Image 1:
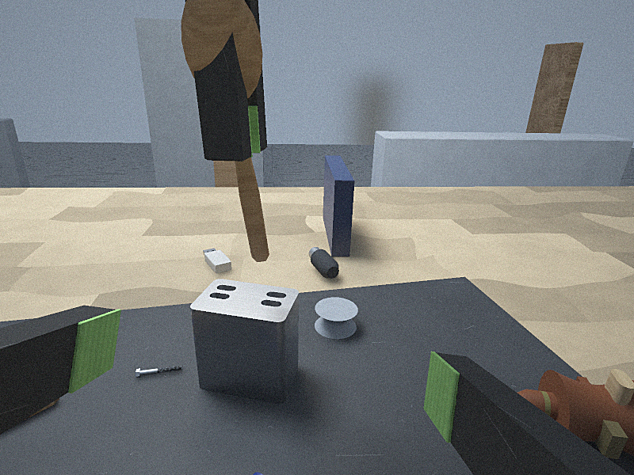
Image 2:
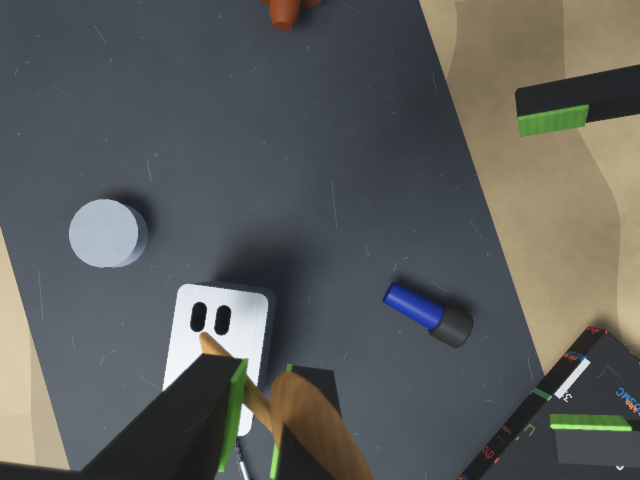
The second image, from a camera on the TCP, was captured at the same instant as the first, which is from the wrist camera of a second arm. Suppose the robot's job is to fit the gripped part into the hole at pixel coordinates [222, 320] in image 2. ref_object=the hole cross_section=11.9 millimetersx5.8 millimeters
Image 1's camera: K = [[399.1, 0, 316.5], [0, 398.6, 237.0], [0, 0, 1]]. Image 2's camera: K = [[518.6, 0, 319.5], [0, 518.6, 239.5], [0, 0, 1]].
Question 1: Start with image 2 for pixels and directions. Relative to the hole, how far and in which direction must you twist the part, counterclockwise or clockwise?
Twist it 21° clockwise.
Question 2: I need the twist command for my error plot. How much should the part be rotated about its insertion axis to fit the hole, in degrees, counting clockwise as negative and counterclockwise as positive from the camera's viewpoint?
-21°
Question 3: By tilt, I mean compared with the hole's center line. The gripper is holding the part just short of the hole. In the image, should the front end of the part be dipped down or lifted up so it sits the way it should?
down
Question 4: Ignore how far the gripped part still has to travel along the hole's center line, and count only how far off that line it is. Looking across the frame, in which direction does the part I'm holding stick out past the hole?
To the left.
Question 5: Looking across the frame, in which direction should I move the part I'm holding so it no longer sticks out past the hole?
To the right.
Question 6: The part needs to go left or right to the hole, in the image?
Right
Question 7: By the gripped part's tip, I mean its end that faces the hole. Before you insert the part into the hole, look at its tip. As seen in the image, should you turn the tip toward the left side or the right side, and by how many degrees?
The right side, 20 degrees
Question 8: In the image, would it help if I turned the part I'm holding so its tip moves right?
Yes
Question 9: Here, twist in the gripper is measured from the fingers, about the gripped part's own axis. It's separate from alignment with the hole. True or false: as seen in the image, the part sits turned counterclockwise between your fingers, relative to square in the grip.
True
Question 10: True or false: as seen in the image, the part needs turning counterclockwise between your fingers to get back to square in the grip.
False
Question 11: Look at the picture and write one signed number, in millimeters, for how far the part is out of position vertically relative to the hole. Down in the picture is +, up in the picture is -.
+5.3 mm
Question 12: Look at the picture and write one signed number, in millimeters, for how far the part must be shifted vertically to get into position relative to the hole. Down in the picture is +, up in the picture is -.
-5.3 mm
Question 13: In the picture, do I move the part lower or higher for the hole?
Move it higher in the picture.
